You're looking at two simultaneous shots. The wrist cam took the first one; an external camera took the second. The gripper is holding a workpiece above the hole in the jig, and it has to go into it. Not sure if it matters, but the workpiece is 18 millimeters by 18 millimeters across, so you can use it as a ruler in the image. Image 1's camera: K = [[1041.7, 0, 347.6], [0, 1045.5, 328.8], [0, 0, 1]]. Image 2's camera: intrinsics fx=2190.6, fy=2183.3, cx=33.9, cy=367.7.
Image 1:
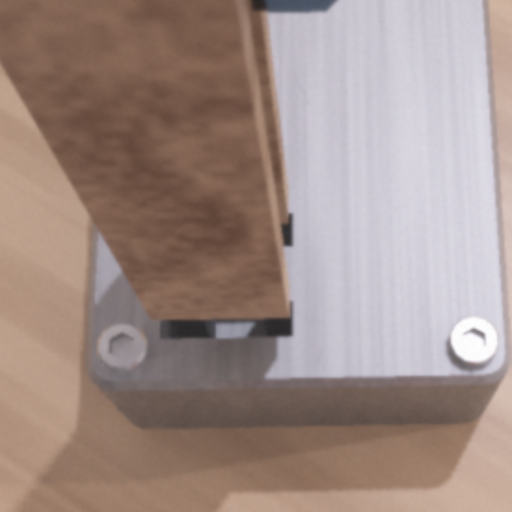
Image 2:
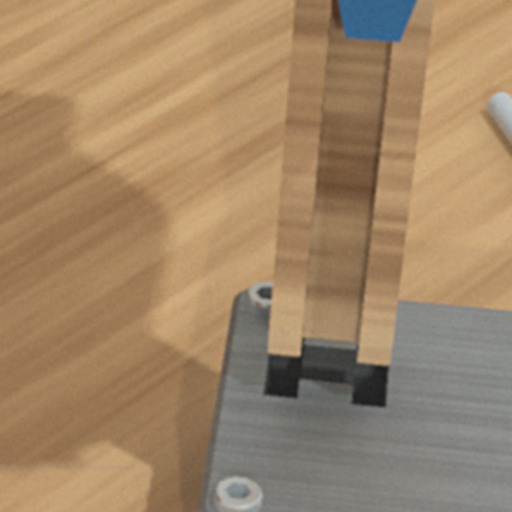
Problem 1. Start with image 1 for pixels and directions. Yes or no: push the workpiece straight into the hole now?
Yes. It's lined up and straight, so guide it straight in.
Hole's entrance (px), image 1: (227,274)
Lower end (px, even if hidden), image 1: (221,256)
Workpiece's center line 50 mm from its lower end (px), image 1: (157,48)
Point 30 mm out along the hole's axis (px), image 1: (199,182)
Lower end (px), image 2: (332,326)
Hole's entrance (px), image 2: (328,364)
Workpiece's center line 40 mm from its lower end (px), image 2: (355,98)
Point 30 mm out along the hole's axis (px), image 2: (344,201)
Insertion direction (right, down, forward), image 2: [0.01, 0.78, 0.62]
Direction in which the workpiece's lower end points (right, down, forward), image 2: [0.01, 0.78, 0.62]
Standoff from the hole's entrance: 7 mm
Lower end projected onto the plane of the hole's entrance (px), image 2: (328,364)
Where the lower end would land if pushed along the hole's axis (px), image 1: (227,274)
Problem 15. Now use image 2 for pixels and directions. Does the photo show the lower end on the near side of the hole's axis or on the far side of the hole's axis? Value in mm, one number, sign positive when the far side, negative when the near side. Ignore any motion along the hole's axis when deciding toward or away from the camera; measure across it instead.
0
